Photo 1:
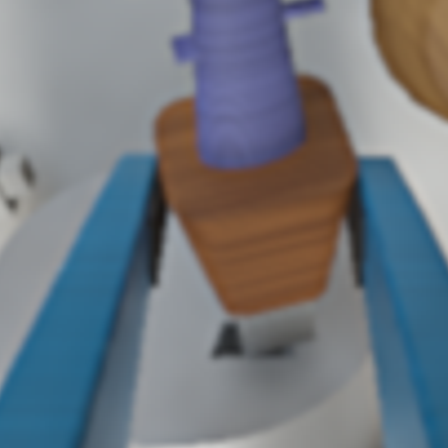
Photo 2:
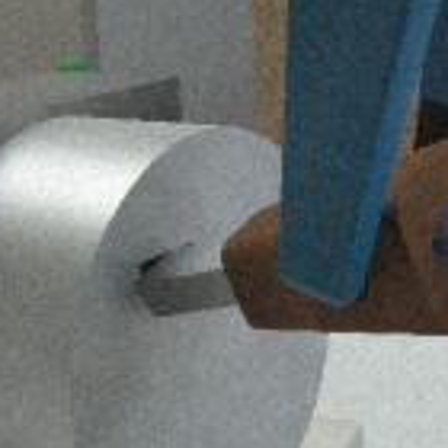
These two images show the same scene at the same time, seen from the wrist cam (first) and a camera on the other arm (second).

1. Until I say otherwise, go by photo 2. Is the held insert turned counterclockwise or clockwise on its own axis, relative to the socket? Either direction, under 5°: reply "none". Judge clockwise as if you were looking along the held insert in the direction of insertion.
Counterclockwise
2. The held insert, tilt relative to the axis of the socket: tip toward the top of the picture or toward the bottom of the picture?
Down
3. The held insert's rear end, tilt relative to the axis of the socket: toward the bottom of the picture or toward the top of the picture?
Up
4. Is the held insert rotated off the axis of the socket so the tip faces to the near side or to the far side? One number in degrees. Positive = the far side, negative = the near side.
3.6
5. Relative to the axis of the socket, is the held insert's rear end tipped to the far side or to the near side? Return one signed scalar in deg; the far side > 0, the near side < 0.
-3.6
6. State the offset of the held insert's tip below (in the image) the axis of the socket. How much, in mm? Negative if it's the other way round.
1.5
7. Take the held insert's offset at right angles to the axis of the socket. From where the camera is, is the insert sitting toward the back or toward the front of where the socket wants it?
front
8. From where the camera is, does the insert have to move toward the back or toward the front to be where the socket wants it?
back
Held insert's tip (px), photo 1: (275, 331)
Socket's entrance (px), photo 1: (252, 338)
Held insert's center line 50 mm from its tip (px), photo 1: (253, 146)
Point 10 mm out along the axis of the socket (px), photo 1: (250, 295)
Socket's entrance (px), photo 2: (168, 276)
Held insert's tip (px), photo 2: (160, 285)
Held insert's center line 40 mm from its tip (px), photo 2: (384, 246)
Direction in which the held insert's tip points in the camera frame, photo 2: [-0.74, 0.23, 0.63]
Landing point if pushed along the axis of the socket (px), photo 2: (153, 284)
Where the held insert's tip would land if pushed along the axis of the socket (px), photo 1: (275, 337)
